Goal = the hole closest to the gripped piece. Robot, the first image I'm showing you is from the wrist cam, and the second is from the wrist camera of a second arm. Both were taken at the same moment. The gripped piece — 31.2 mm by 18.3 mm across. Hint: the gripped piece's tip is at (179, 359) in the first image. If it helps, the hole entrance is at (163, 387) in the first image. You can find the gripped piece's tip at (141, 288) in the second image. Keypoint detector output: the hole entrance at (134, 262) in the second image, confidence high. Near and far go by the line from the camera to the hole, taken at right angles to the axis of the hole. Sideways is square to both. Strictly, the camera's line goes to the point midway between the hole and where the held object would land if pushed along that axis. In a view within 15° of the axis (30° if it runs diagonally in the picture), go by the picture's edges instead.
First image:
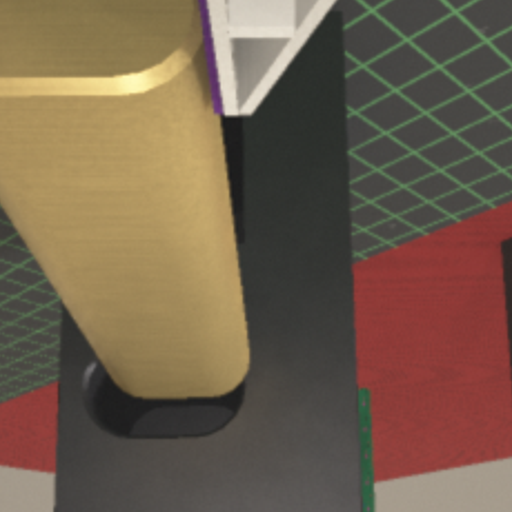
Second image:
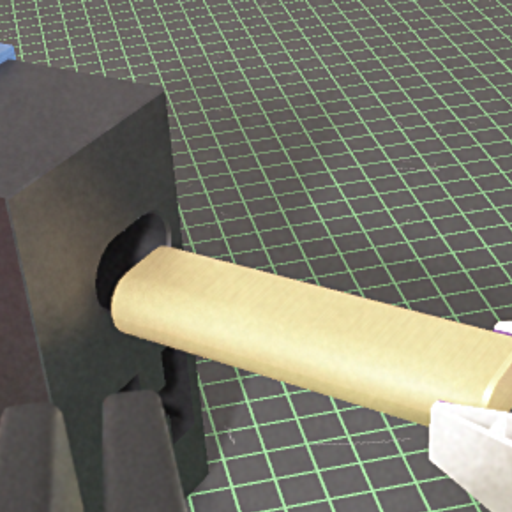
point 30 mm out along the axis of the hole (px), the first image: (142, 341)
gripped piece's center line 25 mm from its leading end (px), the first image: (163, 317)
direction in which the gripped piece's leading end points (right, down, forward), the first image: [-0.03, 0.21, 0.98]
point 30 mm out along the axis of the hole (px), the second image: (223, 286)
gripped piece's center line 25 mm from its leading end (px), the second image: (215, 309)
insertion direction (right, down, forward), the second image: [-0.83, -0.31, 0.47]
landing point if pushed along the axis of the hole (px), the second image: (129, 284)
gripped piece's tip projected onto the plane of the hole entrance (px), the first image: (181, 365)

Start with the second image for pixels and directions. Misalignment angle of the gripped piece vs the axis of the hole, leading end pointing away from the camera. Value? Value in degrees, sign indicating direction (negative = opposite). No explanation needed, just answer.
0

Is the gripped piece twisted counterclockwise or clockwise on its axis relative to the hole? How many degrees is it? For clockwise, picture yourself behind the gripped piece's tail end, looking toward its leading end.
0°

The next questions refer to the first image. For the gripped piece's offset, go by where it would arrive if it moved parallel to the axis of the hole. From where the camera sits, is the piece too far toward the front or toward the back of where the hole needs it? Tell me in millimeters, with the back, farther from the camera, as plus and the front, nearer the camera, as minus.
+3 mm

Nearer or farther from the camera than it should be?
farther
